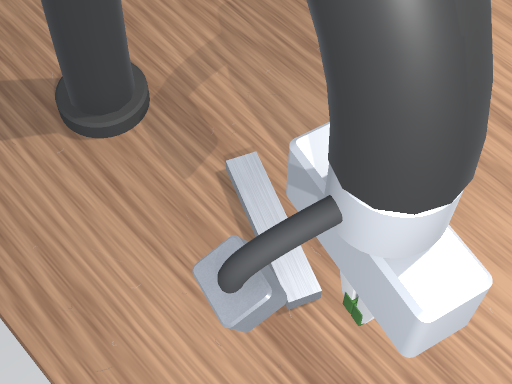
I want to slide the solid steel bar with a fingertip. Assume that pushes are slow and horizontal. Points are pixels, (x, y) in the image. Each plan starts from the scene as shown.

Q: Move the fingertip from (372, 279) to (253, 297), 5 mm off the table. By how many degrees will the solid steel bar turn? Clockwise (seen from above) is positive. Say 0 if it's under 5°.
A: 35

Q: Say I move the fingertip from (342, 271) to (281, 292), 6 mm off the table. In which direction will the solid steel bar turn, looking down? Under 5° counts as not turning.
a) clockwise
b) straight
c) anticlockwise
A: a

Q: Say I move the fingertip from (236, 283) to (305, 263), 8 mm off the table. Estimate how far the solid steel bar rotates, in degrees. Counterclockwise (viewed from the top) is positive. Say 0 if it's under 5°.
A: 22

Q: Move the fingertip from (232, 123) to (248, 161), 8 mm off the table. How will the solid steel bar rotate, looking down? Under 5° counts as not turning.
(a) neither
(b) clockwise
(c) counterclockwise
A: a

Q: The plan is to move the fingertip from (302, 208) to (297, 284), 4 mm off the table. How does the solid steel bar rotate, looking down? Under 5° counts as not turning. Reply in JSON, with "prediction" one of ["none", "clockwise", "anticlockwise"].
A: {"prediction": "clockwise"}

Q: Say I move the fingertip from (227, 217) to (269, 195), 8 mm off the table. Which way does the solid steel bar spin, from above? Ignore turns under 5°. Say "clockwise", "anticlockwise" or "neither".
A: clockwise
